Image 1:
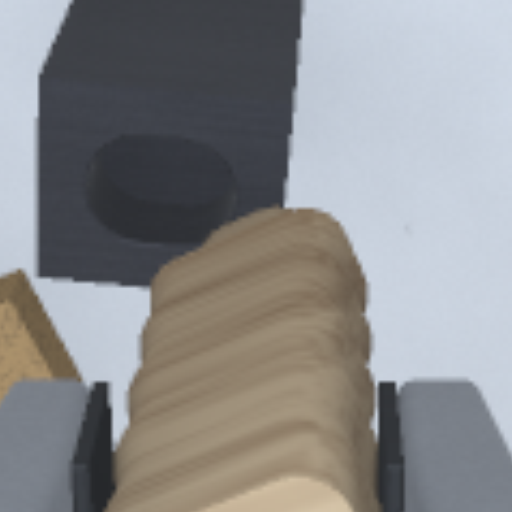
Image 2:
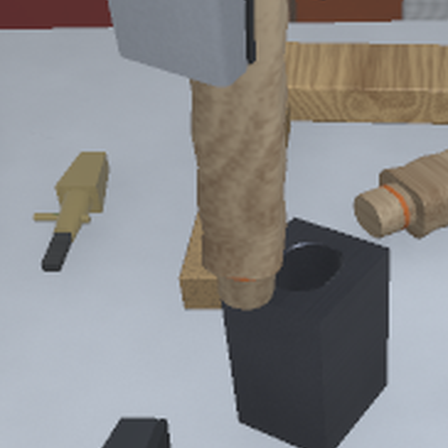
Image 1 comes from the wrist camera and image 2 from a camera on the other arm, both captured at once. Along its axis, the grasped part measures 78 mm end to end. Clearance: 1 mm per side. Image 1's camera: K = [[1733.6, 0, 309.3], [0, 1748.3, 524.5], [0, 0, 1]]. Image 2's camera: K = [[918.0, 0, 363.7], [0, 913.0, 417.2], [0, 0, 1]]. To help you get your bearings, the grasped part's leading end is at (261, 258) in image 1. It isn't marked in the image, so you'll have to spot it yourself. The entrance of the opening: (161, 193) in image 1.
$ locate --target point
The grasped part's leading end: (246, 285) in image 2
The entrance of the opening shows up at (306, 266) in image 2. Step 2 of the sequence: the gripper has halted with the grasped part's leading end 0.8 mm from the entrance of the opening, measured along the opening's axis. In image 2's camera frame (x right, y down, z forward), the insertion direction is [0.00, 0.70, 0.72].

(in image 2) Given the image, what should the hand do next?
Swing the grasped part's rear end 3.7° to the left and 3.9° away from the viewer, pivoting on its tip. Twist it 29.2° clockwise, as seen from its rear end. Move the grasped part 13 mm to the right and 6 mm away from the viewer. Then push it straight in.
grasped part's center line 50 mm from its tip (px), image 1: (249, 435)
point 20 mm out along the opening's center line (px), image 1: (144, 265)
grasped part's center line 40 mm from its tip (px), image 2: (241, 119)
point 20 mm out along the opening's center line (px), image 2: (301, 187)
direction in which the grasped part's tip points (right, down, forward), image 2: [-0.07, 0.65, 0.76]
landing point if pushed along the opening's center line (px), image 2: (247, 287)
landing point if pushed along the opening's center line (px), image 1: (262, 255)
